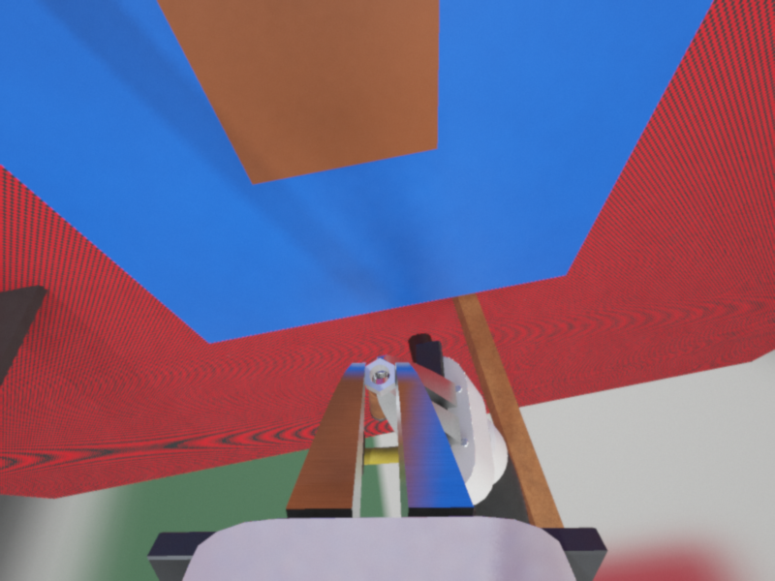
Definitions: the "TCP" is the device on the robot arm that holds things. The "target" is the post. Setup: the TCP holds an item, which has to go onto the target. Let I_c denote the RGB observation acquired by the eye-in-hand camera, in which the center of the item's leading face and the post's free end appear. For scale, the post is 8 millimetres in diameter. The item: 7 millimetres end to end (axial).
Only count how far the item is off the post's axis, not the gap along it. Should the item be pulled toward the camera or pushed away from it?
pushed

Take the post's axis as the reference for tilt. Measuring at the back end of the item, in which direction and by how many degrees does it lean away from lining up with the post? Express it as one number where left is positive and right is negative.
+7°
